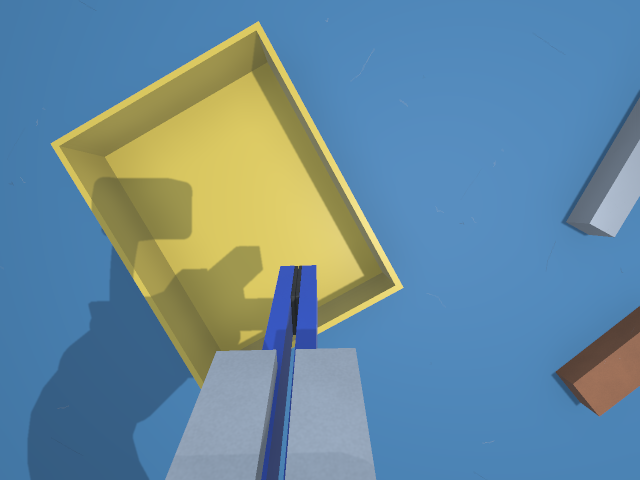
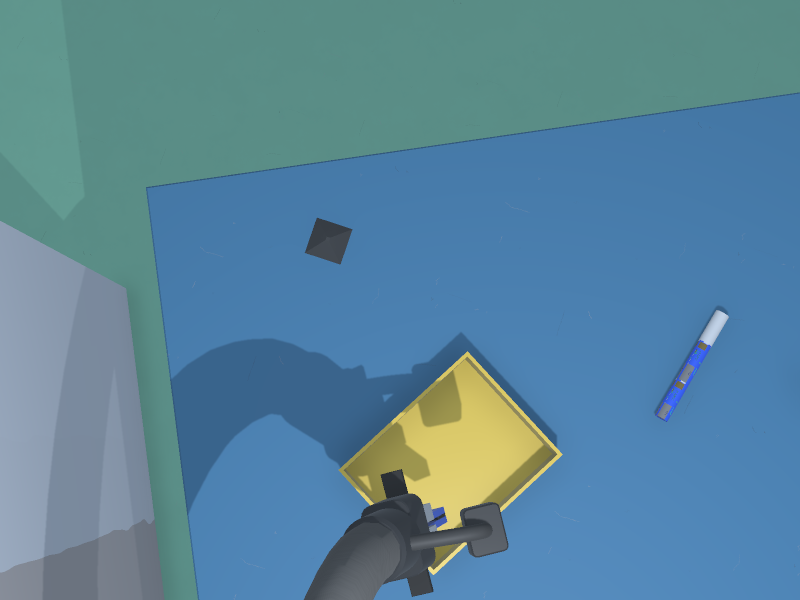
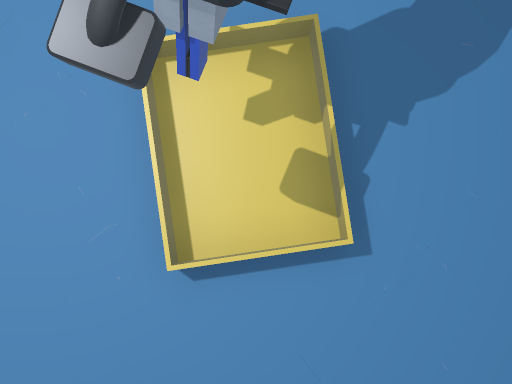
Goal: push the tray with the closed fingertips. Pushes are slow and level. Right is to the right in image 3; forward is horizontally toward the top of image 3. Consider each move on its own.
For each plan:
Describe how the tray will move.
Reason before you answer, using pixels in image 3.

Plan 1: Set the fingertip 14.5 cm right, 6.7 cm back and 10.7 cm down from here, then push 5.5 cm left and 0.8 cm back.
Center of mass: (244, 146)
Path: (368, 172) to (306, 181)
Looking along the push, its line passes 3.8 cm left of the center of mass.
Pushing on the left turns it clockwise.
Answer: It slides, and turns clockwise by about 10° (seen from above).

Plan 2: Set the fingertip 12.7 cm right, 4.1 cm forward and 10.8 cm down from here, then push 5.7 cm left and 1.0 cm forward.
Center of mass: (244, 146)
Path: (347, 51) to (283, 40)
Looking along the push, its line passes 10.0 cm right of the center of mass.
Pushing on the right turns it counterclockwise.
Answer: It slides, and turns counterclockwise by about 15° (seen from above).
